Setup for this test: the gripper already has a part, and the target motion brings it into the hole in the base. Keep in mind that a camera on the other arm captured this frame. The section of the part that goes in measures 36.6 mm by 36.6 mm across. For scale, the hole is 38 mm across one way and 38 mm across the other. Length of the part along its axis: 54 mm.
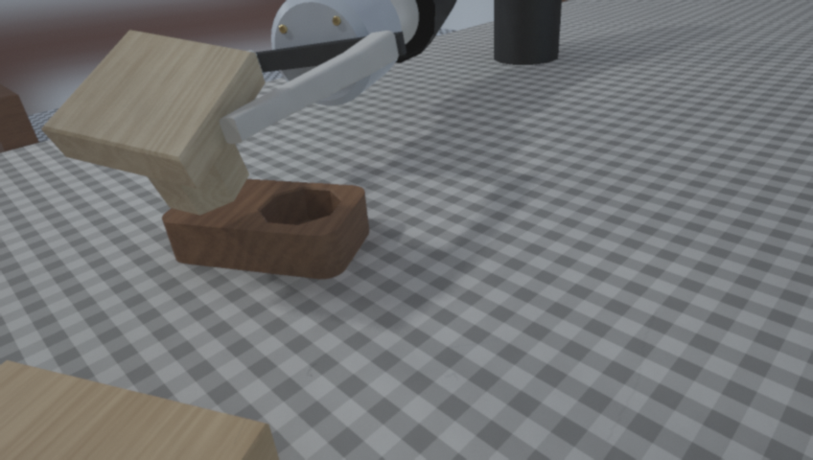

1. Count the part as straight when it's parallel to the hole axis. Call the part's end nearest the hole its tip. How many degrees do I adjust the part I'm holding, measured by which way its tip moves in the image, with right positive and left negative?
-8°

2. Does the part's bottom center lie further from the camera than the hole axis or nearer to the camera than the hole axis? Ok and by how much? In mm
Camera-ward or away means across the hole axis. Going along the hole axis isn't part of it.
8.0 mm nearer

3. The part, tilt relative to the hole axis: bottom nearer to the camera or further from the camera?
Further

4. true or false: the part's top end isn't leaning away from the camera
true
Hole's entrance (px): (300, 204)
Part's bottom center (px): (205, 178)
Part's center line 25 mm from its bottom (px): (183, 140)
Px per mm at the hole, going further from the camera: 0.9
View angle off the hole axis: 64°
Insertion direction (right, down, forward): [0.07, 0.86, 0.50]
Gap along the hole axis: 26.1 mm
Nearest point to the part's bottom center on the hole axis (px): (291, 156)
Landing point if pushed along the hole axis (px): (219, 229)
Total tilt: 27°
